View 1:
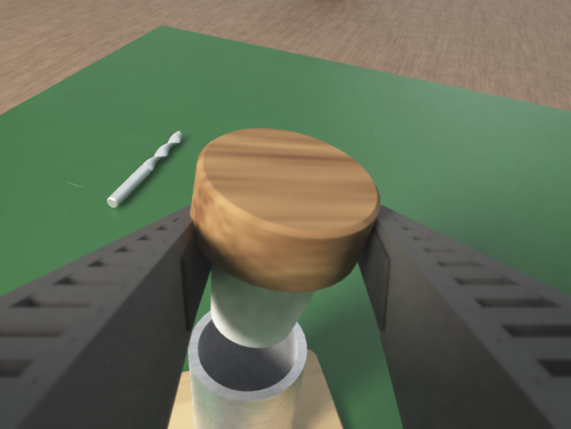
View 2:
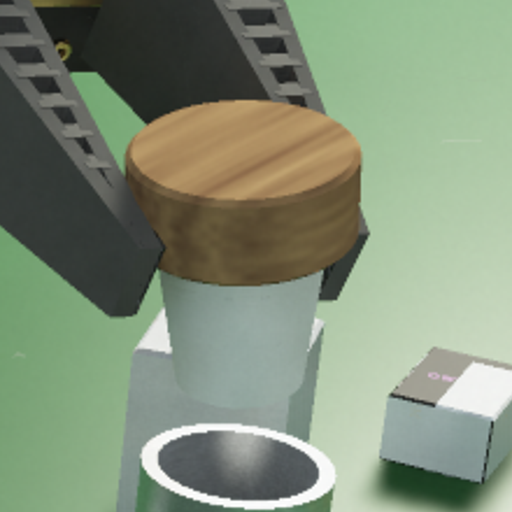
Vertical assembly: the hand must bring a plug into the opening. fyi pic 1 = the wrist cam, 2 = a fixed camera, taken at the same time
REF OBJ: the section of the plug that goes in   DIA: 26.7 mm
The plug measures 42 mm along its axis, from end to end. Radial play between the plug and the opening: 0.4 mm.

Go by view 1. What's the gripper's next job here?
Tilt the plug's back end 8° left and 3° towards the camera, pivoting on its tip. Shift the plug 0.8 mm left and 1.5 mm away from the camera. Then slide it straight in.

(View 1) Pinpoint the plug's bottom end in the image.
[253, 312]

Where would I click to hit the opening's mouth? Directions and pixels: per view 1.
[248, 345]

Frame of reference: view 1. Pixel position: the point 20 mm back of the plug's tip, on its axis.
[269, 254]

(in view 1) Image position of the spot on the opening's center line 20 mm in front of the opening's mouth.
[250, 297]

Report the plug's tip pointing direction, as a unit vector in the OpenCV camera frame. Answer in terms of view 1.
[-0.22, 0.78, 0.59]

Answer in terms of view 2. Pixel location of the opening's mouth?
[237, 465]

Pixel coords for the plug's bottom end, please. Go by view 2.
[239, 375]

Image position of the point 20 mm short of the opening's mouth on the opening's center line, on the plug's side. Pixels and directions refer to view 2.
[251, 357]

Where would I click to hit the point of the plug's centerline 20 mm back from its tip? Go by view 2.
[240, 270]

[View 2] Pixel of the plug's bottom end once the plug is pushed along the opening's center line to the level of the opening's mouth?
[228, 462]

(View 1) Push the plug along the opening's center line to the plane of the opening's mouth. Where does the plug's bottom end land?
[251, 350]
